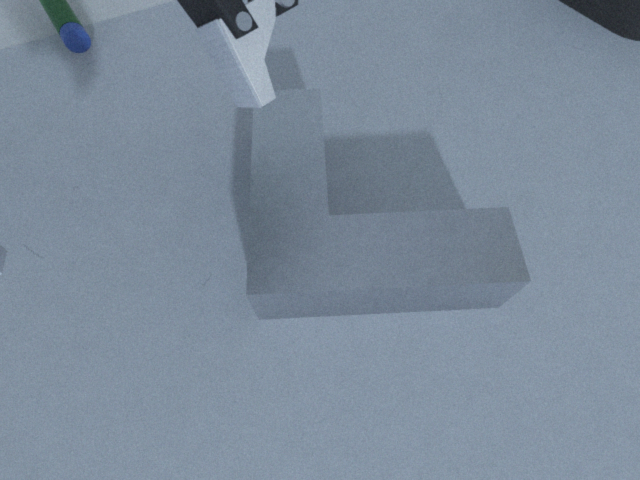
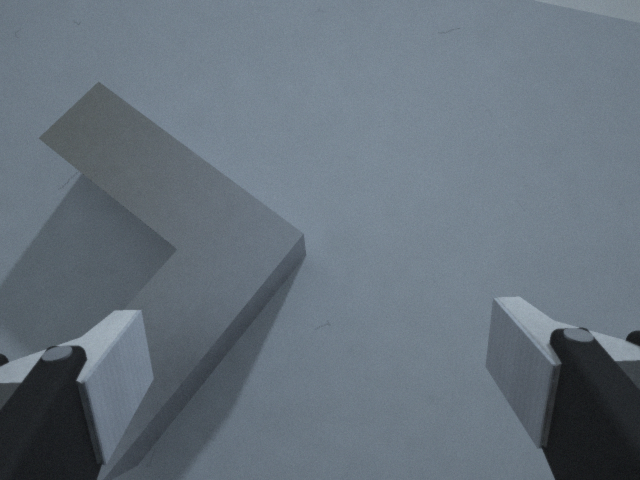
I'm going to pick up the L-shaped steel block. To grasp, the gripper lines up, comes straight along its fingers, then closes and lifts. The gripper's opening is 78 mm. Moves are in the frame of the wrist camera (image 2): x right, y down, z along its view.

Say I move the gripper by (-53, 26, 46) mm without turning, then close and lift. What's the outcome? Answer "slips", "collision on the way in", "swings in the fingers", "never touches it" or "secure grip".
swings in the fingers

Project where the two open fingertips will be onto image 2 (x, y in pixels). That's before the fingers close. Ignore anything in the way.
(44, 388) and (278, 379)

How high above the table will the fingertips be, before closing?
10 mm
